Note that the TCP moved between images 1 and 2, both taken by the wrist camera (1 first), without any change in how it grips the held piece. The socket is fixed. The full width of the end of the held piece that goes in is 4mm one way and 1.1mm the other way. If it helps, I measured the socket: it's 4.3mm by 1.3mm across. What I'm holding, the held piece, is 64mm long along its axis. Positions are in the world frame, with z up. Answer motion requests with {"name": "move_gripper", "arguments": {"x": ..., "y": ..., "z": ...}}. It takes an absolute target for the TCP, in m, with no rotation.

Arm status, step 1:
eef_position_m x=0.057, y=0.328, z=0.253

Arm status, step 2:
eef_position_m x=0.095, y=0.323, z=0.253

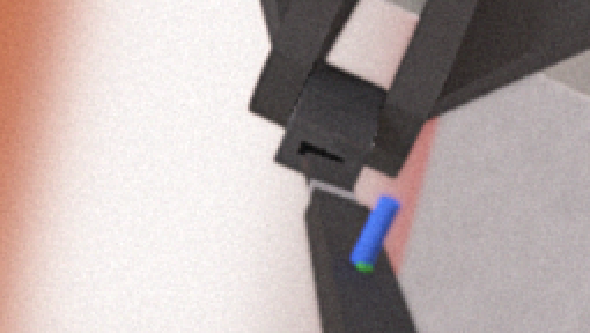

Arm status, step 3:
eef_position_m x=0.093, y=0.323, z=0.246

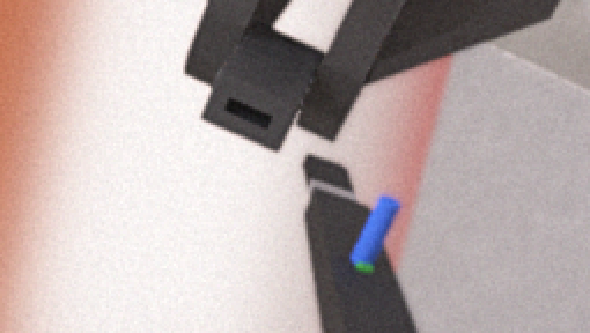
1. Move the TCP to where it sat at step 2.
{"name": "move_gripper", "arguments": {"x": 0.095, "y": 0.323, "z": 0.253}}

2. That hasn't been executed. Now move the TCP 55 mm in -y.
{"name": "move_gripper", "arguments": {"x": 0.093, "y": 0.268, "z": 0.246}}
